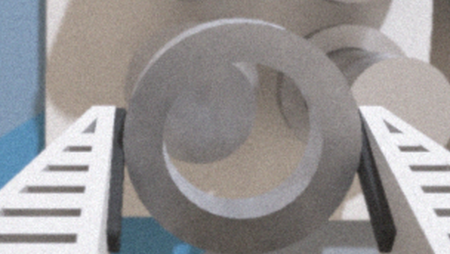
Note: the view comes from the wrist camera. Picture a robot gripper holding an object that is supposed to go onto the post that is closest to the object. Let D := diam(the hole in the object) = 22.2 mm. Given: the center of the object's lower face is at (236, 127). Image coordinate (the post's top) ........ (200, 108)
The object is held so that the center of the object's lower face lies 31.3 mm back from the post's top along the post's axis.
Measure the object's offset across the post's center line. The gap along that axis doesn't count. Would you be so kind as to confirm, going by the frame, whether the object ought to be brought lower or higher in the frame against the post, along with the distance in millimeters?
Lower, 0.7 mm
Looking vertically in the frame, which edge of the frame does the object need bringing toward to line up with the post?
The bottom edge
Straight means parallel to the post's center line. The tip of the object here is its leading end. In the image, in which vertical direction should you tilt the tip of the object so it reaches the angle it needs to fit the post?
Down
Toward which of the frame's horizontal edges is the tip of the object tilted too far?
Toward the top edge
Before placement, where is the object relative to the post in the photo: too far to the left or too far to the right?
It's too far to the right.
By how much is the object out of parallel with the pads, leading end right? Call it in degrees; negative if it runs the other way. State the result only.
0
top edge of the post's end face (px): (200, 53)
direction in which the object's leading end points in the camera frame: [0.00, -0.13, 0.99]
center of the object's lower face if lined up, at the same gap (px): (210, 132)
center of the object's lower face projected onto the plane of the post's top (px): (220, 105)
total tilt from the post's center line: 4°
